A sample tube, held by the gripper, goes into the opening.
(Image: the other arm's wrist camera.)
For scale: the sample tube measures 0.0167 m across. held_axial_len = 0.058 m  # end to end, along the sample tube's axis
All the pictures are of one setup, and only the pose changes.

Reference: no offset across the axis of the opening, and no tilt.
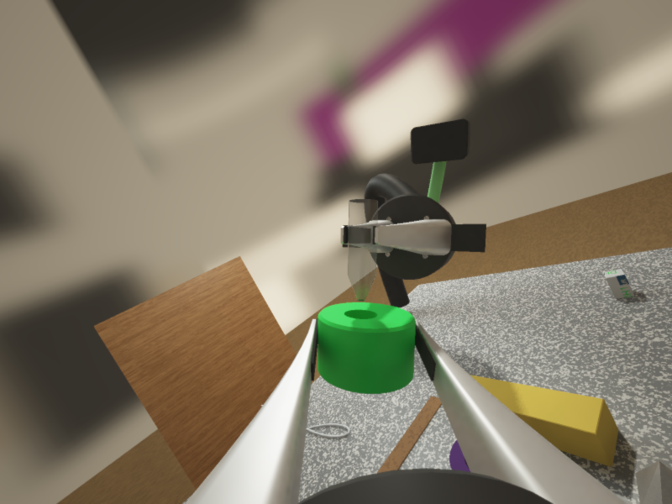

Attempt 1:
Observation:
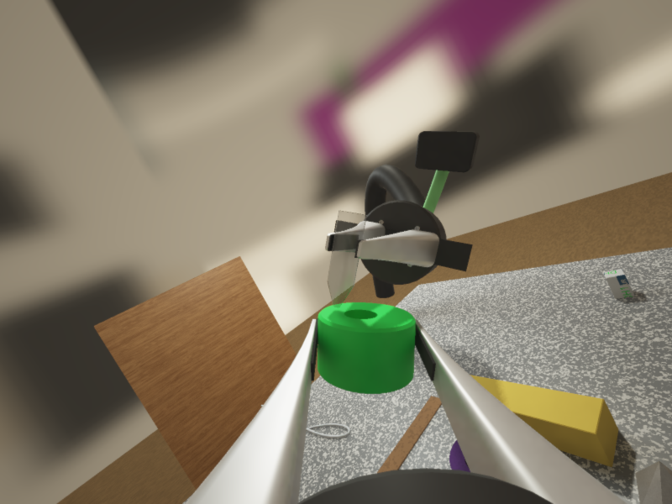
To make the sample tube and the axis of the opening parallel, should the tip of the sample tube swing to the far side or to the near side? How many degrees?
5° to the near side
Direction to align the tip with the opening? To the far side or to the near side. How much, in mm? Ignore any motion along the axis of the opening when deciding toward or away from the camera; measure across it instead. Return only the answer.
6.2 mm to the near side
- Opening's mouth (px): (360, 314)
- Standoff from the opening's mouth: 2.4 mm

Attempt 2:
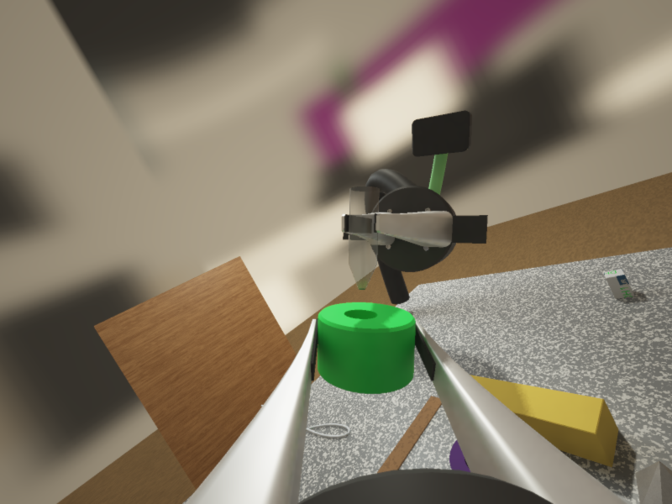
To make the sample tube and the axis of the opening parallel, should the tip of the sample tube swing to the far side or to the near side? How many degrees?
0°
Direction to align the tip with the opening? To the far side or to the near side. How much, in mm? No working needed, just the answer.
0.3 mm to the far side
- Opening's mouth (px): (360, 314)
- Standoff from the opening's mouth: 14.8 mm

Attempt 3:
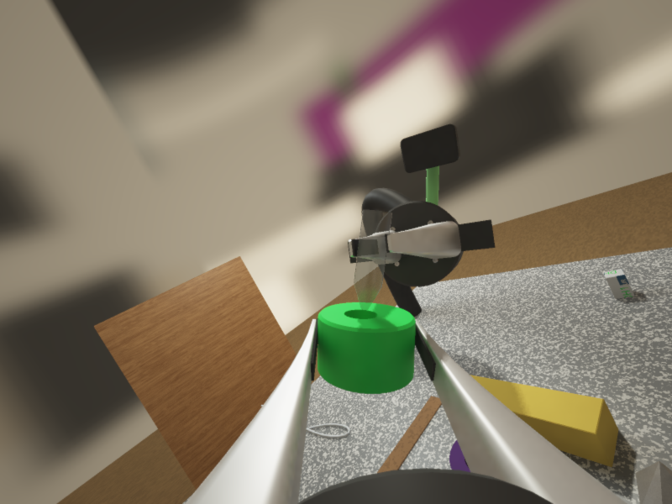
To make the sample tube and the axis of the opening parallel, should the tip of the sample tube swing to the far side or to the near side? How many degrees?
3° to the near side
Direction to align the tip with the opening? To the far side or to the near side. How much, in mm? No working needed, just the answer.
1.6 mm to the near side
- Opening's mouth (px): (360, 314)
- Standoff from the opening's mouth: 2.6 mm

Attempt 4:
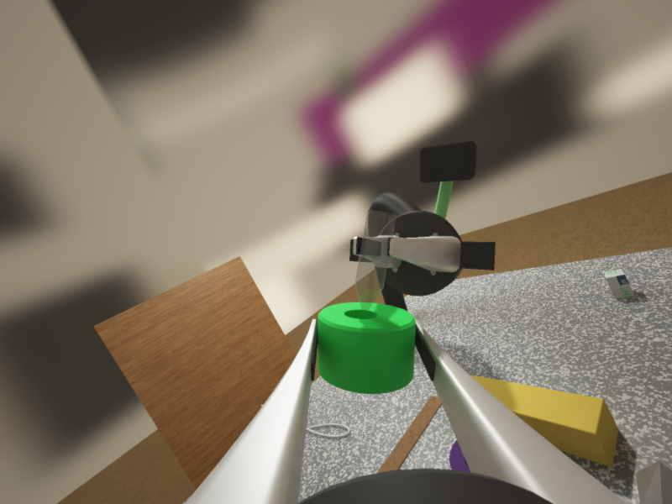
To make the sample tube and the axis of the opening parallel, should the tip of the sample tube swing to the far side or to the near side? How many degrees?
2° to the near side
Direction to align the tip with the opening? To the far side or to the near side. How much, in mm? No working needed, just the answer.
1.9 mm to the near side
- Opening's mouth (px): (360, 314)
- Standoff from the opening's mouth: 2.4 mm

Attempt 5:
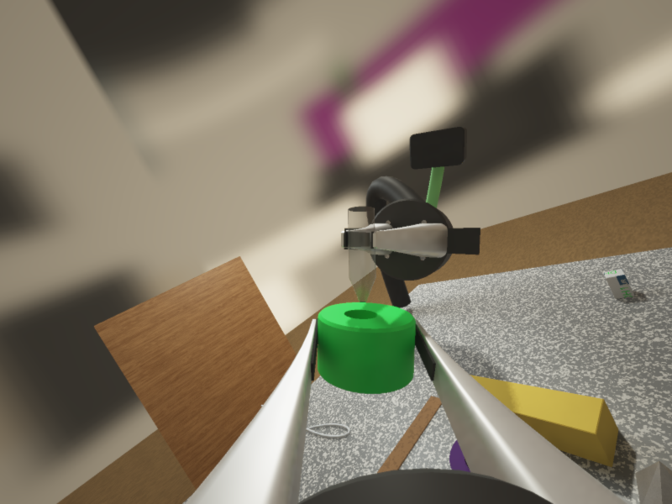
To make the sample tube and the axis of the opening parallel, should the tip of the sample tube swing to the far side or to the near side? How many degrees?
6° to the far side
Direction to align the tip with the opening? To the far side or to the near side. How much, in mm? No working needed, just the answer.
8.0 mm to the near side
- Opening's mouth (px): (360, 314)
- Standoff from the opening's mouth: 5.3 mm

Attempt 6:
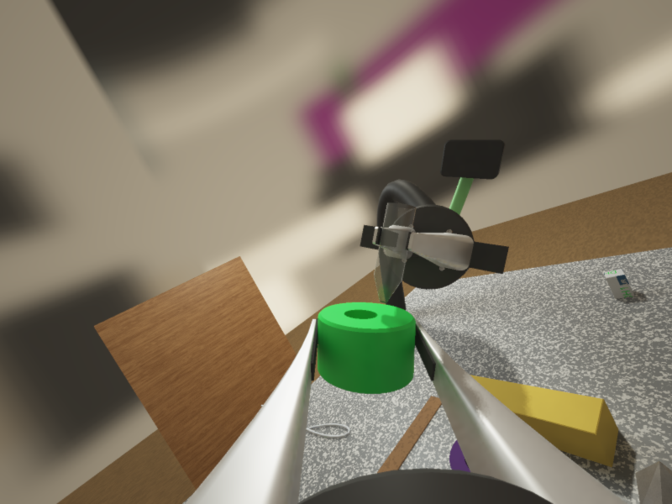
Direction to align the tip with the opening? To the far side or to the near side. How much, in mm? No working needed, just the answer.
4.2 mm to the near side
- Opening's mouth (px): (360, 314)
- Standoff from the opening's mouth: 6.8 mm

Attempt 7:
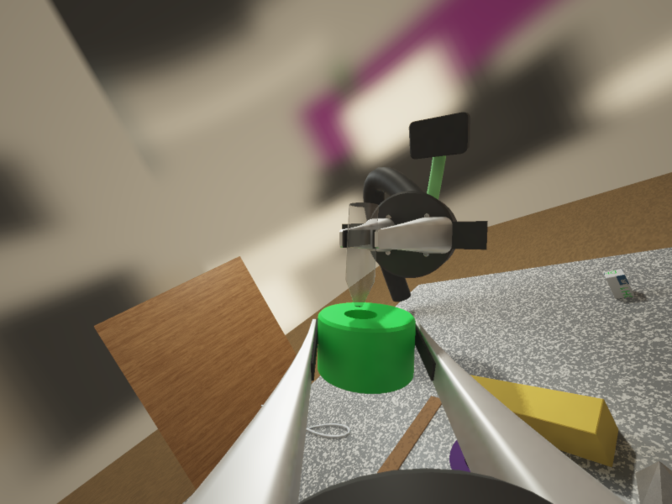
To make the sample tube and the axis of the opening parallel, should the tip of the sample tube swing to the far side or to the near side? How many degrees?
2° to the far side
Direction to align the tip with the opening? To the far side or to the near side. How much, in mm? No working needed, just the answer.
4.5 mm to the far side
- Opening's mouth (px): (360, 314)
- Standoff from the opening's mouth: 5.7 mm
